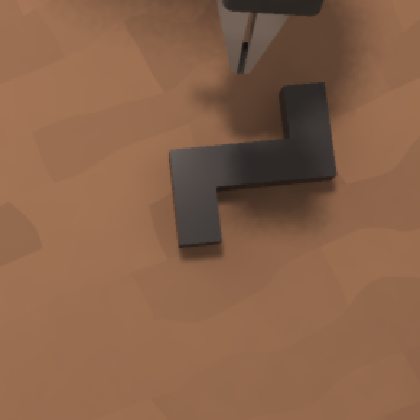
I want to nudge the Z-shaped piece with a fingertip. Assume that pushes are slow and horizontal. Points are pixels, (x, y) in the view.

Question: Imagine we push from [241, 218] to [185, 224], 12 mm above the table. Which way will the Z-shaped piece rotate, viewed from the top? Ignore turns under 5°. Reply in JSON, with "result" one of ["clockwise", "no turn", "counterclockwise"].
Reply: {"result": "clockwise"}
